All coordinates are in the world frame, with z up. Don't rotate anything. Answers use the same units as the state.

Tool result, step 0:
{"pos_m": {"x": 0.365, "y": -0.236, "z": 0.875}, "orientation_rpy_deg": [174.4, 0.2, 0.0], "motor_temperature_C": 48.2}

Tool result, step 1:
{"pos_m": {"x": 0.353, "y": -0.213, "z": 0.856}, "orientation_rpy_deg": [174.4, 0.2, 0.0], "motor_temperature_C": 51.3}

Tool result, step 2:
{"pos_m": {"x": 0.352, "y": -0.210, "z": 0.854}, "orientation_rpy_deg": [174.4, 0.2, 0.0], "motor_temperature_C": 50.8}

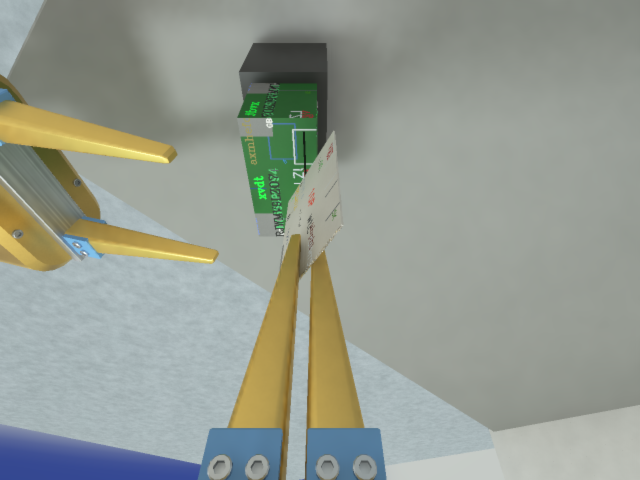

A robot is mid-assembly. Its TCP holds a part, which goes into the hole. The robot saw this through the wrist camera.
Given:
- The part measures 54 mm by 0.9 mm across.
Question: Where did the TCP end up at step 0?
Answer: {"x": 0.365, "y": -0.236, "z": 0.875}

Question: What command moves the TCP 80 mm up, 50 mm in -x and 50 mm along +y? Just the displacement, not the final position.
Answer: {"x": -0.050, "y": 0.050, "z": 0.080}

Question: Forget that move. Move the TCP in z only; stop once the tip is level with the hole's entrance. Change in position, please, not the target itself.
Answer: {"x": 0.000, "y": 0.000, "z": -0.005}
